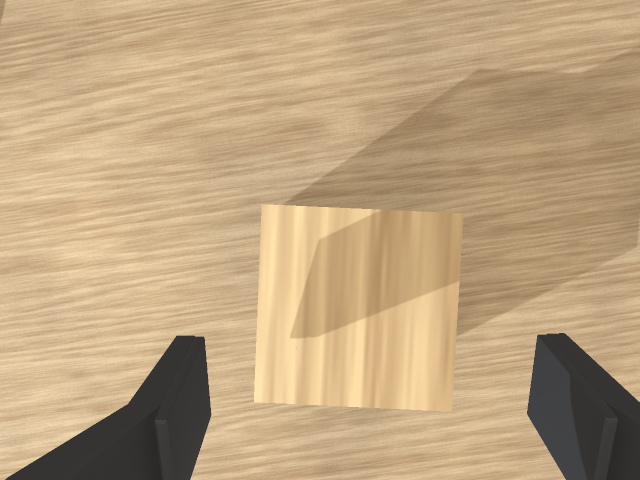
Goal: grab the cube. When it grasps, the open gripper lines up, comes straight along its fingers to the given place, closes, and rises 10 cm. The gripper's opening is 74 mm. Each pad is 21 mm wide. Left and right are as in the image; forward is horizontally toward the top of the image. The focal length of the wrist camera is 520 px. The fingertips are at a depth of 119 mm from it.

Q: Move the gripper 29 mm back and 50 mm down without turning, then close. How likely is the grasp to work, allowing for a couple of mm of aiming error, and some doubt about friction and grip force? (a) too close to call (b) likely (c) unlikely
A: c
